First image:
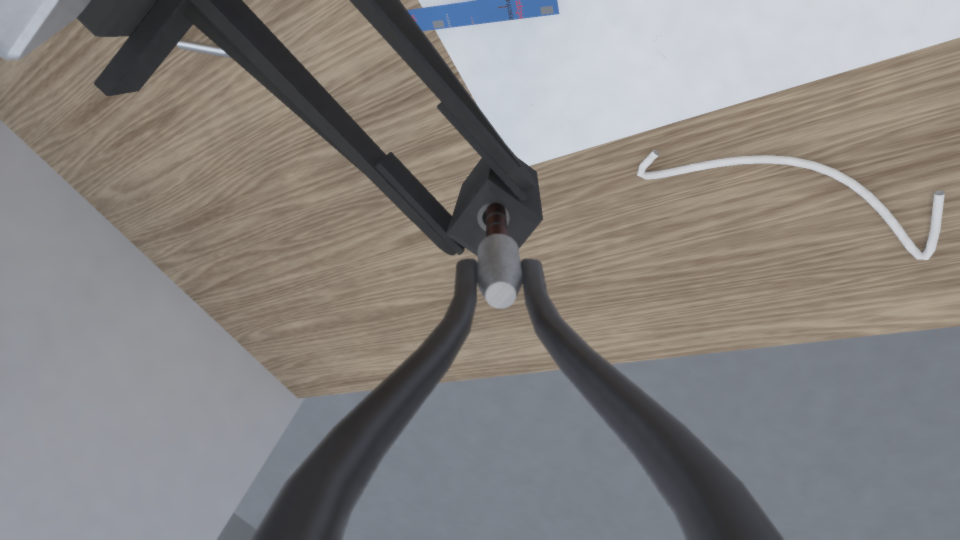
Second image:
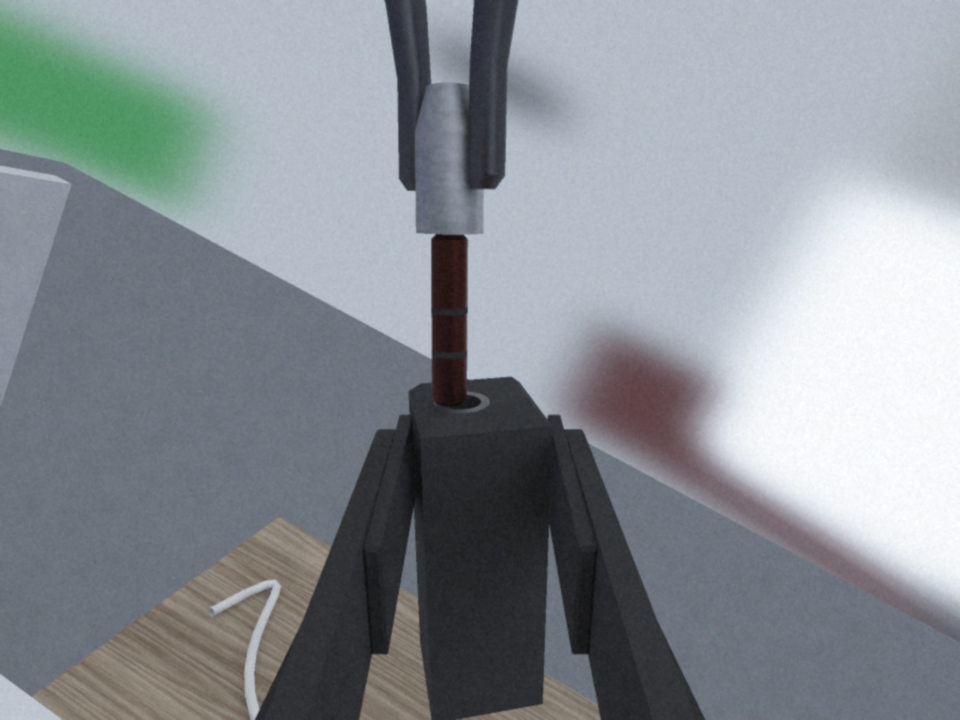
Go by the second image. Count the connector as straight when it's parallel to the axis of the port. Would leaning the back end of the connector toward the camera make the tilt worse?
No
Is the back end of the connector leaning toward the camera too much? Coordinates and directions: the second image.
No
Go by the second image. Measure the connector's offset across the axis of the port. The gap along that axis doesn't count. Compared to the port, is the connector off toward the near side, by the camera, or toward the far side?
Toward the near side, 1.2 mm.
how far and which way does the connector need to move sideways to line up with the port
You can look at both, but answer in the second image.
2.3 mm right
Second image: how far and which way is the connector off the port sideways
2.3 mm left
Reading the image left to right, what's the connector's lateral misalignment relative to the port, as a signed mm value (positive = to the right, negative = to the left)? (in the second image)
-2.3 mm
